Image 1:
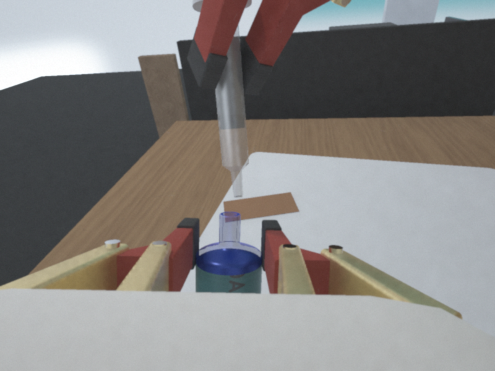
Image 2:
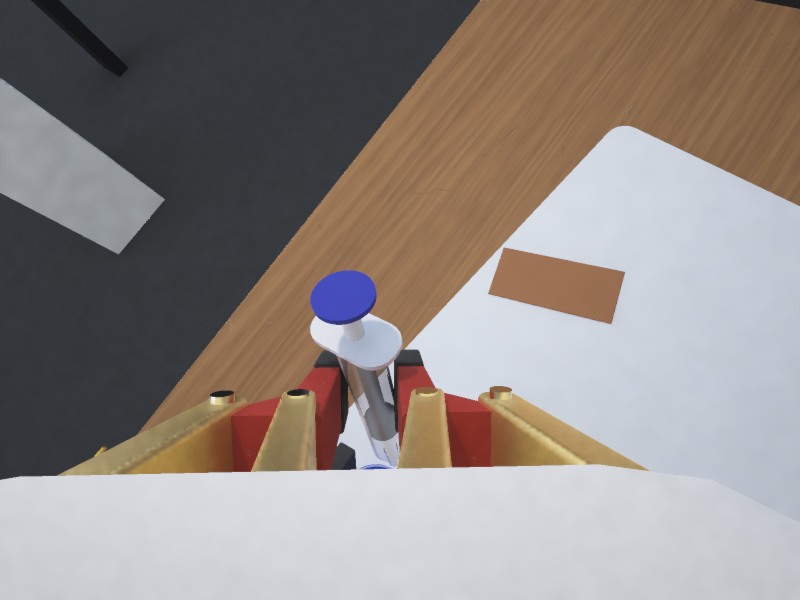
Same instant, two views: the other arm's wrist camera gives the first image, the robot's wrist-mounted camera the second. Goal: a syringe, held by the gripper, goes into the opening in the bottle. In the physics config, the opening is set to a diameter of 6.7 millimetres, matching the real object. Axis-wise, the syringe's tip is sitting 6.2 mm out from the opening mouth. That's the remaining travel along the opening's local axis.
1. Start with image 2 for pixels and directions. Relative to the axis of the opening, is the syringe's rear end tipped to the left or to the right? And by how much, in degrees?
7° left

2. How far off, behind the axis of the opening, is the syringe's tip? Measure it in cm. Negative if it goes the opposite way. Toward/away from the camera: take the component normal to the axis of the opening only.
0.63

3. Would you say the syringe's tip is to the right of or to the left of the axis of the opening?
Right

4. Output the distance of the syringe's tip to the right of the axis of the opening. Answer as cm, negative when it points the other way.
0.83
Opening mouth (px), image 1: [230, 213]
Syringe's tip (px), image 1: [238, 196]
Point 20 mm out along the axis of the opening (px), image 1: [230, 170]
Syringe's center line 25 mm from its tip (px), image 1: [234, 145]
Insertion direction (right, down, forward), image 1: [-0.03, 0.99, 0.14]
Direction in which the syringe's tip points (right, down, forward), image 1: [0.08, 0.97, 0.21]
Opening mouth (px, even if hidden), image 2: [374, 484]
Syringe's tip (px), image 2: [394, 461]
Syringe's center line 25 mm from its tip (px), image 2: [386, 434]
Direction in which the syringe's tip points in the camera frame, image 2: [0.11, 0.64, 0.76]
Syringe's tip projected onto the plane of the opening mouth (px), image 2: [394, 467]
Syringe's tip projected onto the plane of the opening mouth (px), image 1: [238, 209]

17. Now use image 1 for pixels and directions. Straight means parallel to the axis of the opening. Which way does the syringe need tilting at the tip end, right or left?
Left

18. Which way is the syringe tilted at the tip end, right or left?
Right

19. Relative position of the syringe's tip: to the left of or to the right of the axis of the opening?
Right
